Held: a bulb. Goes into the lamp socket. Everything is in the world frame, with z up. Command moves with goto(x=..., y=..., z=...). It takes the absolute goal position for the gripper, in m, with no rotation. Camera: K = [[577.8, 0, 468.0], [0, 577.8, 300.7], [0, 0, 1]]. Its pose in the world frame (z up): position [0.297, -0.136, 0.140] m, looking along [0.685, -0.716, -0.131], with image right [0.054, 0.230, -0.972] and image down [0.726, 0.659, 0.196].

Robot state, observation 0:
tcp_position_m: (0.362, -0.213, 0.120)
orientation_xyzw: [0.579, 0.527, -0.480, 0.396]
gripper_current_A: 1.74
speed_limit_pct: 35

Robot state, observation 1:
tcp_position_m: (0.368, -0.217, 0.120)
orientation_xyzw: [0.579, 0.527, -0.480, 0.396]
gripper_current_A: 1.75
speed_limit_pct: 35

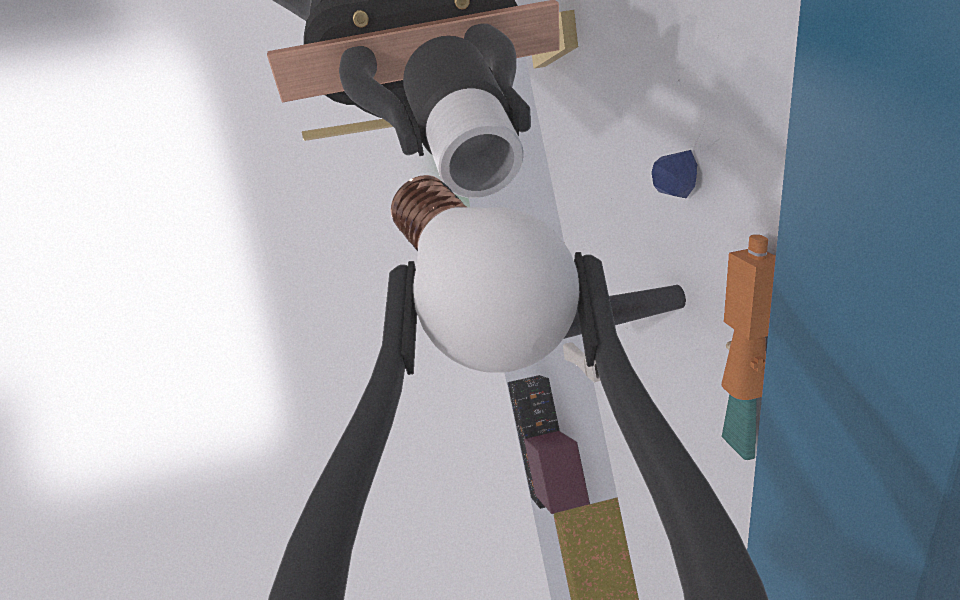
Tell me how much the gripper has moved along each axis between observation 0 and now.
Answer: (0.006, -0.004, 0.000)
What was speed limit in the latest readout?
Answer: 35%
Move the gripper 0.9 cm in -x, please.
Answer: goto(x=0.359, y=-0.217, z=0.120)
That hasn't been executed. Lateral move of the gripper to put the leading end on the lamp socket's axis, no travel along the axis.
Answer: goto(x=0.364, y=-0.217, z=0.105)
